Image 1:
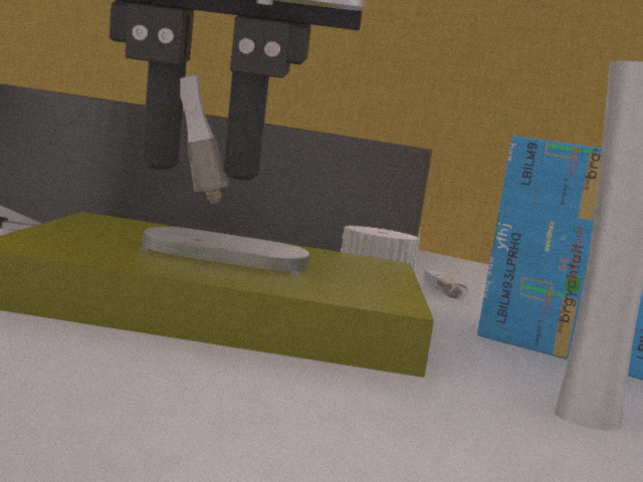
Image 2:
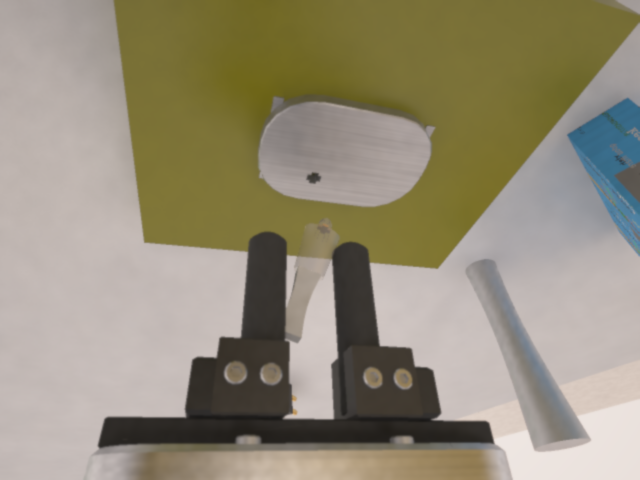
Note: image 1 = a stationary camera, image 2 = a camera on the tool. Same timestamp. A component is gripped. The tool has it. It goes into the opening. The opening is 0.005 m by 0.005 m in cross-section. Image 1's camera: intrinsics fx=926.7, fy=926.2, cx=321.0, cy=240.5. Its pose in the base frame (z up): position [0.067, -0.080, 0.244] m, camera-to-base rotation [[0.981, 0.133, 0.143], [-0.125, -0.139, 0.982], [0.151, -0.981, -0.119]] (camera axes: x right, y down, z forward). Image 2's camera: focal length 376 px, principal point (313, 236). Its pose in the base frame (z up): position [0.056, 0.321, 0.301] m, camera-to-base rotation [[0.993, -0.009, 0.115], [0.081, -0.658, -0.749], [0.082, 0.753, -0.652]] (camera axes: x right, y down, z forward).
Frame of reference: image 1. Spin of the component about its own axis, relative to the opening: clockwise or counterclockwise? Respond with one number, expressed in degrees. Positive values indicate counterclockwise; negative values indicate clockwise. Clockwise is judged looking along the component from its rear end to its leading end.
0
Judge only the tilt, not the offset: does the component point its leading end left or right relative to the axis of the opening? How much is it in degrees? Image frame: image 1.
Right, 20°
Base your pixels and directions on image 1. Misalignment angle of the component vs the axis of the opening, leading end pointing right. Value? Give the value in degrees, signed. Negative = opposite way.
20
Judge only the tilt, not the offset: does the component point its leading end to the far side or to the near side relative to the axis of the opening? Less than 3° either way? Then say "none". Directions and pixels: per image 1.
Far side
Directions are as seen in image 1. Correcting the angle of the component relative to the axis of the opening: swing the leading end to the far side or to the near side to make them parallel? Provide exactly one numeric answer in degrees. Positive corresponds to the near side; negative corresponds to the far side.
7
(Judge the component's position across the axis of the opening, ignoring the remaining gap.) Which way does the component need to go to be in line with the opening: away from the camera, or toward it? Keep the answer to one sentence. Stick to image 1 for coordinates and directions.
It needs to go away from the camera.
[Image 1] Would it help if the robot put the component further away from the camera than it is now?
Yes
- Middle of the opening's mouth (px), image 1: (198, 240)
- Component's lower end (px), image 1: (215, 202)
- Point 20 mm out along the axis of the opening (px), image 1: (206, 182)
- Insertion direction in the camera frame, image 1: [-0.15, 0.98, 0.12]
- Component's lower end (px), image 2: (326, 220)
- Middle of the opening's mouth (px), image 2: (313, 178)
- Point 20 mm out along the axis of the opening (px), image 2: (319, 219)
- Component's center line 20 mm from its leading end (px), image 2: (310, 269)
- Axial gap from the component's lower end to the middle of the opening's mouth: 14.1 mm
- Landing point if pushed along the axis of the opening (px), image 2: (322, 192)
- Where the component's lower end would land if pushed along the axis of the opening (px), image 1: (209, 244)
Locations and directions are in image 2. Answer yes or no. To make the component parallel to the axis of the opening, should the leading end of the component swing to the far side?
Yes
